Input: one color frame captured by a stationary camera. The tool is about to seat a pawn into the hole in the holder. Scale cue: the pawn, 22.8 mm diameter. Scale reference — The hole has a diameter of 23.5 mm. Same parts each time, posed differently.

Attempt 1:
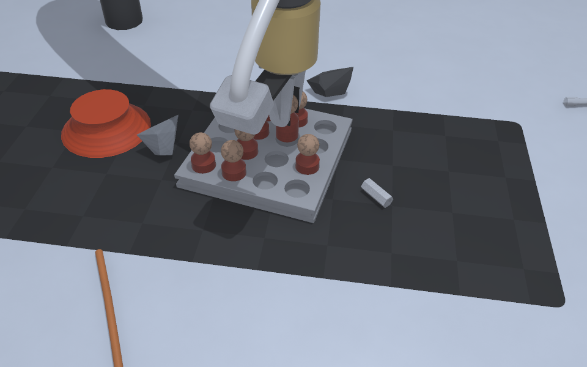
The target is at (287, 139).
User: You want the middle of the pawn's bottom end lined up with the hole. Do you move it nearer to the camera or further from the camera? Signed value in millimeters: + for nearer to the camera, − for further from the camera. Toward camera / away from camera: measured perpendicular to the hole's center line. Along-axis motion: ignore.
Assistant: 0.0
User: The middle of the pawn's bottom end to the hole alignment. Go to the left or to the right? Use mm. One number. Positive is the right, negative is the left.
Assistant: 0.0
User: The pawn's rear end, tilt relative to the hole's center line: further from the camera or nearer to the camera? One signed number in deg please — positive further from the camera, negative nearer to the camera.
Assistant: 0
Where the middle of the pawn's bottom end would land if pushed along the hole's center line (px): (287, 139)
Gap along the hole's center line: 4.9 mm

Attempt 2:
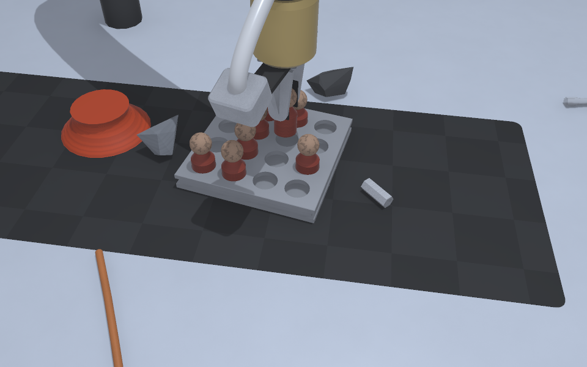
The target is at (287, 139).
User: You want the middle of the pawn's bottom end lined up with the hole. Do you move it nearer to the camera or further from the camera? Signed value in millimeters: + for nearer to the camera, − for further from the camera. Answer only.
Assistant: 0.7
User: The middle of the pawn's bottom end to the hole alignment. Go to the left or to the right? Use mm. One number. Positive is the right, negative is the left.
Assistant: 1.9
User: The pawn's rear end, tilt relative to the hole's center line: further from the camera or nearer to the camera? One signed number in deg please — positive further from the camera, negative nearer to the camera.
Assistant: 4
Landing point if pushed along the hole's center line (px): (285, 138)
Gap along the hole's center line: 9.8 mm

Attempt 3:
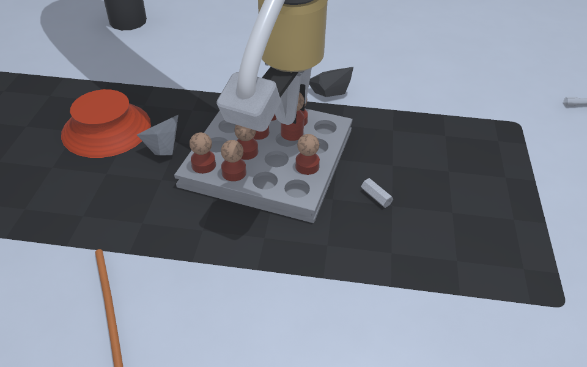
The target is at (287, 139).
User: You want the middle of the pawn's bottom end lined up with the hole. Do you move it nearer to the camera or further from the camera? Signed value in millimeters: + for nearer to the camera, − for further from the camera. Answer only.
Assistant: -2.1
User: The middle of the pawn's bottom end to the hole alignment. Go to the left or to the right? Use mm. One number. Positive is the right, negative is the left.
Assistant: -4.9
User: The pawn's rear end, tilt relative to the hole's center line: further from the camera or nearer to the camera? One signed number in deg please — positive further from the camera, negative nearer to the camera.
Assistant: 2
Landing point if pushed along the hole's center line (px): (291, 140)
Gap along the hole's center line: 8.5 mm

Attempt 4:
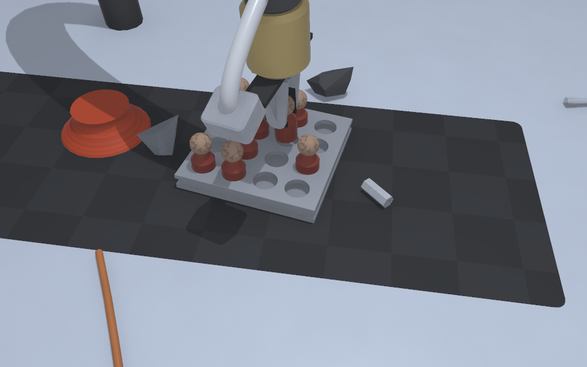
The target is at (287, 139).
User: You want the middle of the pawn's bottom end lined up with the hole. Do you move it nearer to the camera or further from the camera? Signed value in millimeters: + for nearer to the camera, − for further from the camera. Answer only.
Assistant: -1.9
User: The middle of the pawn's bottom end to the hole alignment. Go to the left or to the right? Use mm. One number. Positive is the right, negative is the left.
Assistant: 0.8
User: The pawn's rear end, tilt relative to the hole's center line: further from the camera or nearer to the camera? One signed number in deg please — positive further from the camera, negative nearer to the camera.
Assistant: -3
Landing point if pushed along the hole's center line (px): (286, 140)
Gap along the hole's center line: 6.0 mm

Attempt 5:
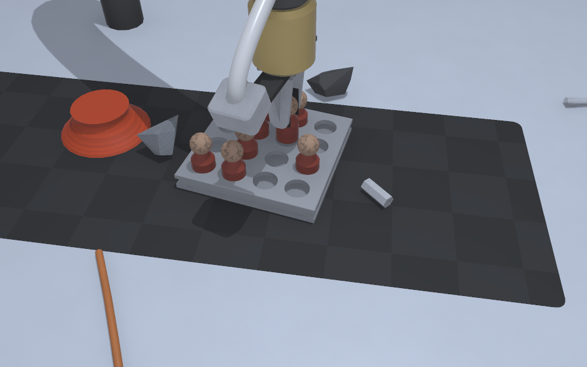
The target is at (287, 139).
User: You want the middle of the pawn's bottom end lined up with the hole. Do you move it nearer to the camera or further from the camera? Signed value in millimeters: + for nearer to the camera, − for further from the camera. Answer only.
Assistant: 0.2
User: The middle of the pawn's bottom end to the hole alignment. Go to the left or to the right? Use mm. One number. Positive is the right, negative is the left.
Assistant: -0.1
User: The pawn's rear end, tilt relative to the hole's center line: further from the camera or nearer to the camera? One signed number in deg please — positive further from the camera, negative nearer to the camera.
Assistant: 0
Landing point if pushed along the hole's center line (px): (287, 138)
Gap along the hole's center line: 2.6 mm

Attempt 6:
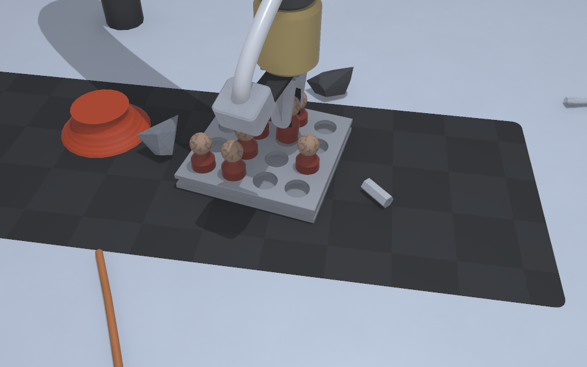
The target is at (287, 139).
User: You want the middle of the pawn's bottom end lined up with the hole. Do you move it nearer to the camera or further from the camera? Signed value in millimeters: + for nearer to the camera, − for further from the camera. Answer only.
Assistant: -0.3
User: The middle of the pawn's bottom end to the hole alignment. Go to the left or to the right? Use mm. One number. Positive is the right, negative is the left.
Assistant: 0.2
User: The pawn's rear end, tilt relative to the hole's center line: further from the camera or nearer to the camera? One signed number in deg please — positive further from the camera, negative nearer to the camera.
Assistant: 0
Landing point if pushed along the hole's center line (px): (286, 139)
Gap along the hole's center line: 3.3 mm

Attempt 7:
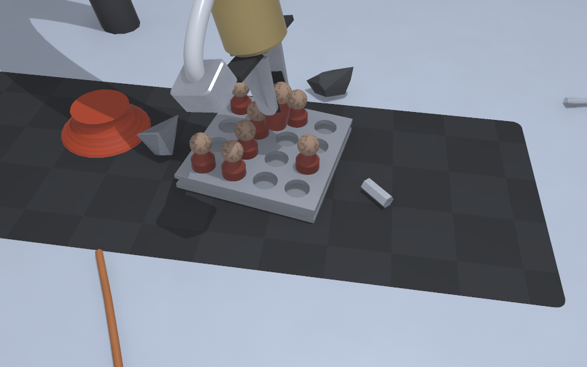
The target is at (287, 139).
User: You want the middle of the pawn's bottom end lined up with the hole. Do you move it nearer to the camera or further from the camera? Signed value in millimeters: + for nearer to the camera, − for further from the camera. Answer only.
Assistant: -3.6
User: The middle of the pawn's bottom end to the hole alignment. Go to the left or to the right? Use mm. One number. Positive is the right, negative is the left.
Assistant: 11.6
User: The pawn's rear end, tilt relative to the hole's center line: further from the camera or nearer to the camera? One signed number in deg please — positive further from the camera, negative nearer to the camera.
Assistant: -7
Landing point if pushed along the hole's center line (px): (275, 141)
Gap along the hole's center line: 23.6 mm

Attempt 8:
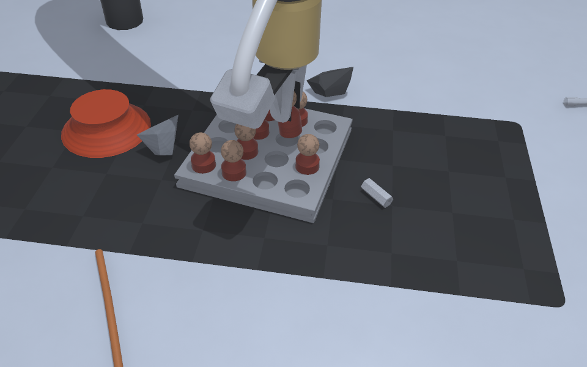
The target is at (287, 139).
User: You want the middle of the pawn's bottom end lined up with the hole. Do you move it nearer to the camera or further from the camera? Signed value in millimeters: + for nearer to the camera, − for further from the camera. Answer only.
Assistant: -1.7
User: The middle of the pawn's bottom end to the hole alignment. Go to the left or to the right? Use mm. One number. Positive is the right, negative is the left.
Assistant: -3.8
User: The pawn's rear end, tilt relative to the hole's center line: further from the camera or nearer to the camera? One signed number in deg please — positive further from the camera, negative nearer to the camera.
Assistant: 4
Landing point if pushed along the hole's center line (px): (290, 140)
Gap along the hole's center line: 11.2 mm
